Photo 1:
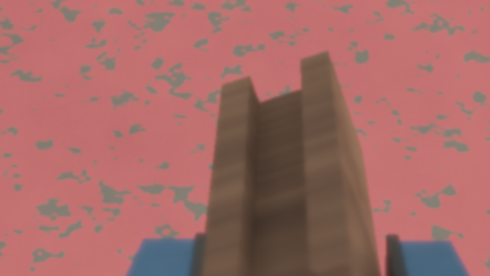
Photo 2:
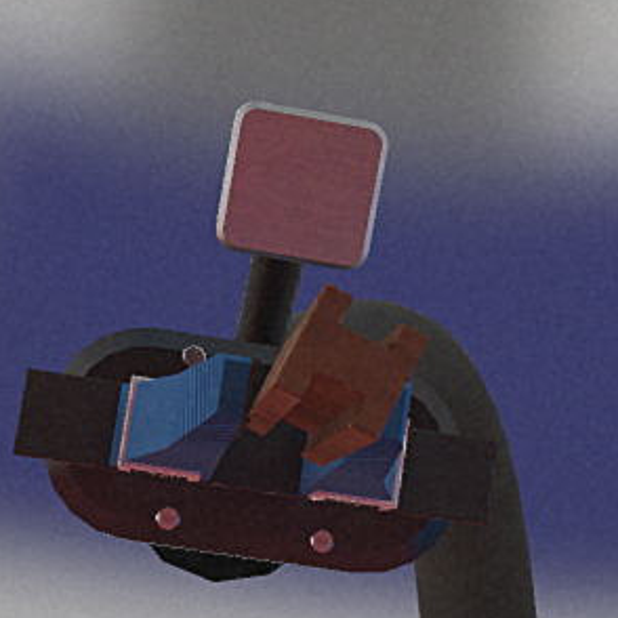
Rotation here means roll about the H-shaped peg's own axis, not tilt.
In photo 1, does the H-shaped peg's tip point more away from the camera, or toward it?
Away

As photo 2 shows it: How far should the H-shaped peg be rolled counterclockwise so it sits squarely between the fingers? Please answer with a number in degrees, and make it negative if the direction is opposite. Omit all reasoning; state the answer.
19

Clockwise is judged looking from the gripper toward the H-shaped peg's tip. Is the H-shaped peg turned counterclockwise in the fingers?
Yes

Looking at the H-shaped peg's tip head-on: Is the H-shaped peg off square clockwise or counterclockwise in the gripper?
Clockwise
